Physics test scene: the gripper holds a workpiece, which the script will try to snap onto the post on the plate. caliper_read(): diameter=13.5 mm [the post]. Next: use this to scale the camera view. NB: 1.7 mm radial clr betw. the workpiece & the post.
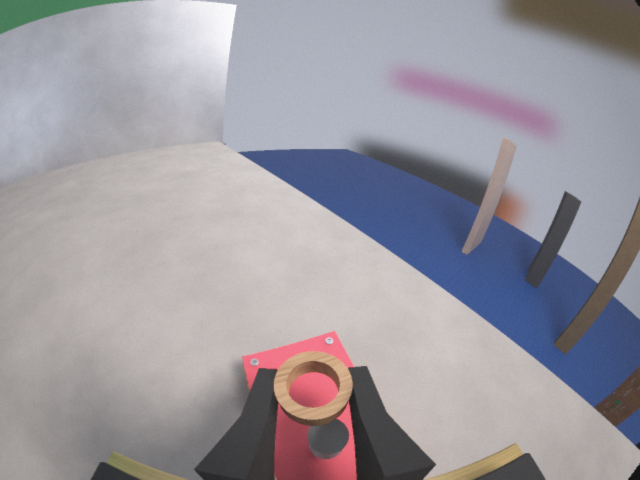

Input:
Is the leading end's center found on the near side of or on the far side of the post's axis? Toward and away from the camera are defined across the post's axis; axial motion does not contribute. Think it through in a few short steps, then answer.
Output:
Leading end at (313, 393), post at (328, 435)
Gap along the axis ≈ 1.6 mm
Pushed straight on, it lands at (313, 394)
Its miss has a component of 40.3 px to the far side
Scale that way ≈ 2.65 px/mm
Offset = 40.3 / 2.65 = 15.2 mm
So: Far side
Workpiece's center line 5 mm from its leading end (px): (313, 388)
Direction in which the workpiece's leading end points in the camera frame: [0.02, 0.84, 0.55]
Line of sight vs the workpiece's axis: 20°
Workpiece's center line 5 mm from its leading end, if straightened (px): (313, 388)
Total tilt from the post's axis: 1°
